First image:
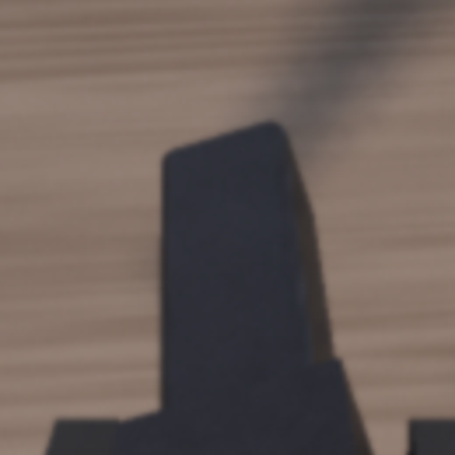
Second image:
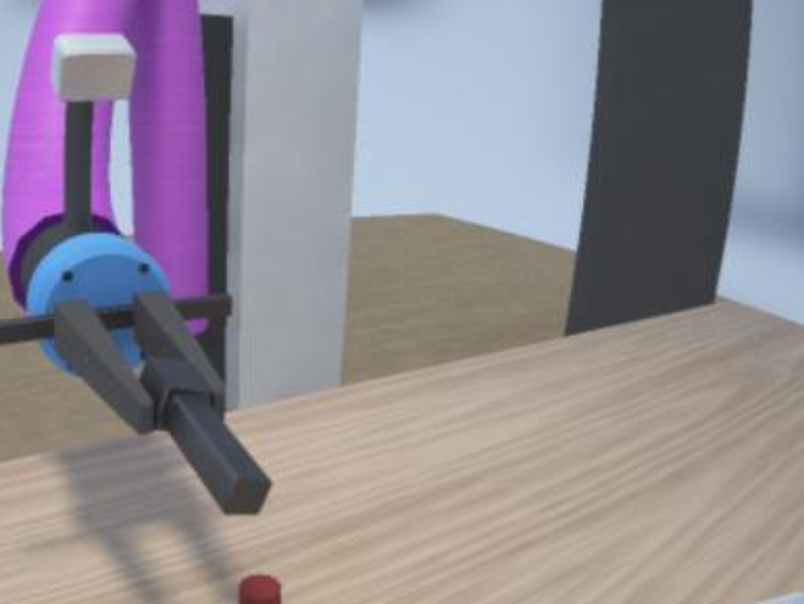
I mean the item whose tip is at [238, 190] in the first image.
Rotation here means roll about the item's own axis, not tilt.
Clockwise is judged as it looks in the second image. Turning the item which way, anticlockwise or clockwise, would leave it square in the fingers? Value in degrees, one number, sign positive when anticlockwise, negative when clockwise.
17
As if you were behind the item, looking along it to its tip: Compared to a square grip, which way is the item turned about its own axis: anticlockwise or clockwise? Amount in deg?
Anticlockwise, 17 deg
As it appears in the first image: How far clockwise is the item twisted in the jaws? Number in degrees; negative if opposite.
-17
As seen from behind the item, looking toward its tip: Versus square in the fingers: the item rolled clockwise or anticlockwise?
Anticlockwise
